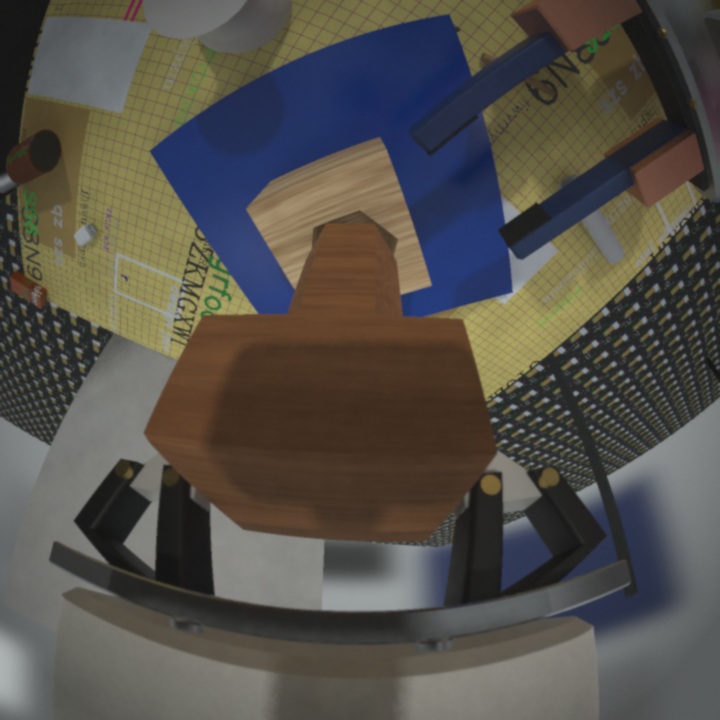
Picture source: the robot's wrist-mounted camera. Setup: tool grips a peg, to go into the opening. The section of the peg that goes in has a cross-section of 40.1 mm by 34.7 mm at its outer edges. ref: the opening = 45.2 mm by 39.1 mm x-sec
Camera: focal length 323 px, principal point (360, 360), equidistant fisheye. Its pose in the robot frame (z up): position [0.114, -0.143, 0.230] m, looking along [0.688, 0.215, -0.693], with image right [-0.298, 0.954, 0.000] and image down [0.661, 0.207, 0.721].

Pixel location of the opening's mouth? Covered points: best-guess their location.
(352, 253)

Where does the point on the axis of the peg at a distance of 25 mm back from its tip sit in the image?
(346, 291)

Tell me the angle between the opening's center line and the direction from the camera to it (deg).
27

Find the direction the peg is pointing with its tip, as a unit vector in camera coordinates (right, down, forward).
[0.04, -0.72, 0.69]

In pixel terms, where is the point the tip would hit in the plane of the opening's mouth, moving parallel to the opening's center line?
(351, 247)

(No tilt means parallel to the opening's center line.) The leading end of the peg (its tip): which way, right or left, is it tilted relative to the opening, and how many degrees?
Right, 2°

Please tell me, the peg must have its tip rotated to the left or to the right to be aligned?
To the left.

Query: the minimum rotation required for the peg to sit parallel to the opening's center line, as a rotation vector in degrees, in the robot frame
[-2, -1, 0]

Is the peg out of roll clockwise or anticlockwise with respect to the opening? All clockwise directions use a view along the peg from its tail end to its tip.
clockwise

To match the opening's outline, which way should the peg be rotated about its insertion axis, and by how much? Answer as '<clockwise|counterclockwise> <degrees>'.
counterclockwise 21

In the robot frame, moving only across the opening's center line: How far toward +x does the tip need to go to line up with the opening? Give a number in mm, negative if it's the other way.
3.0

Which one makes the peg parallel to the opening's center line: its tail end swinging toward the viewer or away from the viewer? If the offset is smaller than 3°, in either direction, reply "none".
none

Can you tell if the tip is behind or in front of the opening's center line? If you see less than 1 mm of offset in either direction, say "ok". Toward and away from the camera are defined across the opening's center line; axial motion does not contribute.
in front

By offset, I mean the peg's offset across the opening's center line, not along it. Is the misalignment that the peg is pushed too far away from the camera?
No

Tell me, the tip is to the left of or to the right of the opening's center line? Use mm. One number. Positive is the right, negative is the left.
-0.6

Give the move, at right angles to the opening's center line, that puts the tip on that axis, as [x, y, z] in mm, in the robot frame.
[3.0, 1.4, 0.0]

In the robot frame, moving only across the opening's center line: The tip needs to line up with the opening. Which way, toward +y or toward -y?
+y
